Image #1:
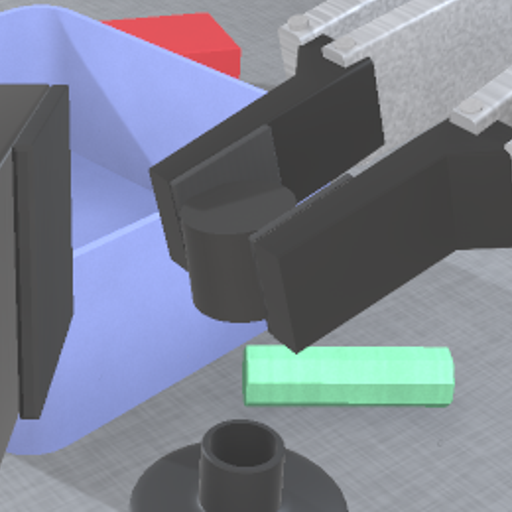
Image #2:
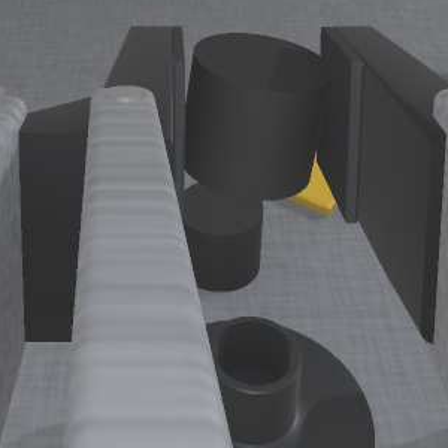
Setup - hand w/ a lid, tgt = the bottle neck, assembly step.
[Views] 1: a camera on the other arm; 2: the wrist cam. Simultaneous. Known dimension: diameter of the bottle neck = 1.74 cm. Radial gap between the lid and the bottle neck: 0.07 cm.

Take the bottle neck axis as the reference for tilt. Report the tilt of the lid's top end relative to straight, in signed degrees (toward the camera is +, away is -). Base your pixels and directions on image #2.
-7°
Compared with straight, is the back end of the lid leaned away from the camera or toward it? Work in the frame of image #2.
Away from the camera
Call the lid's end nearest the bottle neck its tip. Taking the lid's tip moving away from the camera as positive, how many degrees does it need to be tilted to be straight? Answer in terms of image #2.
7°
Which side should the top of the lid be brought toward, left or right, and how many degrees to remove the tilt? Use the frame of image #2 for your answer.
Left, 7°
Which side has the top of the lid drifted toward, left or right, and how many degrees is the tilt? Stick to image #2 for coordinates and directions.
Right, 7°
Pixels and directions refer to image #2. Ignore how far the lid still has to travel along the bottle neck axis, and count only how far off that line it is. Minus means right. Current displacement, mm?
3.5 mm
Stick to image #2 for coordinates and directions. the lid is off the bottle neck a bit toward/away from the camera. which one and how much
away, 3.1 mm
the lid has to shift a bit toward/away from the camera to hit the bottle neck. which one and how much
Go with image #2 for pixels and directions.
toward, 3.1 mm
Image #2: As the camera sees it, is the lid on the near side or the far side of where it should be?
the far side
